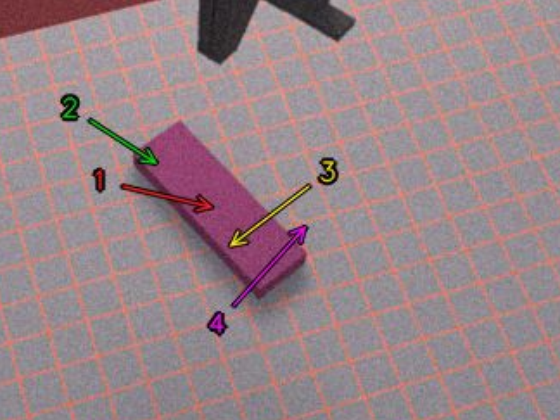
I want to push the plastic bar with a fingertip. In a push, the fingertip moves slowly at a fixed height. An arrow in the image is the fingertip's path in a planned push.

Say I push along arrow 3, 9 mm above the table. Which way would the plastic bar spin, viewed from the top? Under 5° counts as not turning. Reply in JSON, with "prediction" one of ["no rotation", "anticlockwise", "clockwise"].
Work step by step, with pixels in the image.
The push goes from [309, 186] to [231, 245].
In the image, it goes mostly left.
The center of mass is at [218, 207].
The push's line passes below the center of mass.
Pushing left, below the center of mass, turns it clockwise.
Answer: {"prediction": "clockwise"}
